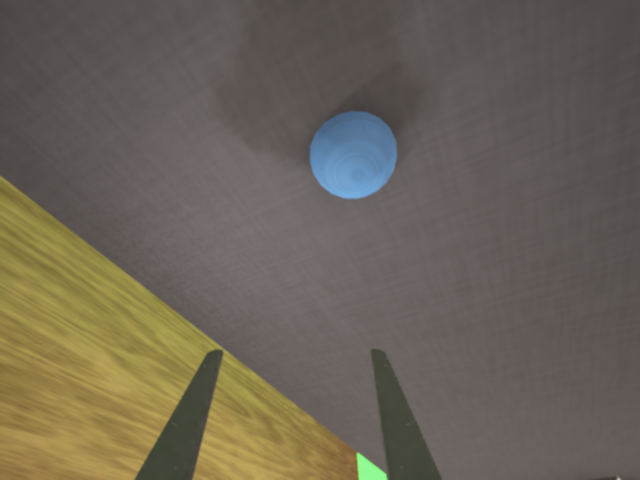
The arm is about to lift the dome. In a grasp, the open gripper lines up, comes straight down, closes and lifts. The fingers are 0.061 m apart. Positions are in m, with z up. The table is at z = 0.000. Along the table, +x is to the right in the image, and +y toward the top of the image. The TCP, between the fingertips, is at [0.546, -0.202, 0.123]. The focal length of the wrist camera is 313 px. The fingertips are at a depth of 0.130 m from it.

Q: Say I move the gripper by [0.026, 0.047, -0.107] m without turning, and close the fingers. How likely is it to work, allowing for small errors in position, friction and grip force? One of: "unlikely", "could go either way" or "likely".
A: unlikely

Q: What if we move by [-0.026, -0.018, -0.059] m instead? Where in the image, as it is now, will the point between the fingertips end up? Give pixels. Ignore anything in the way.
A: [259, 276]

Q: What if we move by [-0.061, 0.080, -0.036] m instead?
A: [111, 127]

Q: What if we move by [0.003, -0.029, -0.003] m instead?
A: [305, 377]

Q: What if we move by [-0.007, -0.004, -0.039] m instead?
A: [287, 287]
